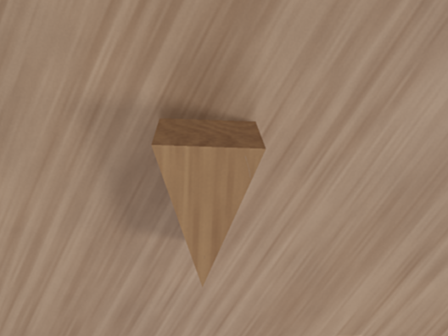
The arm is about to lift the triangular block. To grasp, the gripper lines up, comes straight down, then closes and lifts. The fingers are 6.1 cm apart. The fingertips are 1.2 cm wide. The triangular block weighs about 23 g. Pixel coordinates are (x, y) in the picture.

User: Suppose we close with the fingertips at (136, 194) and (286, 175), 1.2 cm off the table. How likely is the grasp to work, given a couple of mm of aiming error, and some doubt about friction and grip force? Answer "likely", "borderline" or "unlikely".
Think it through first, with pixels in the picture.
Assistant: Way in: clear.
The fingers overlap it by 2.1 cm from their tips.
Width at the pads: 2.6 cm
Once gripped, the pads press on it about 20° from head-on.
Weight: about 23 g
Center of mass: (206, 179), 0.4 cm horizontally from the middle of where it's gripped
The pads can hold that.
Answer: likely
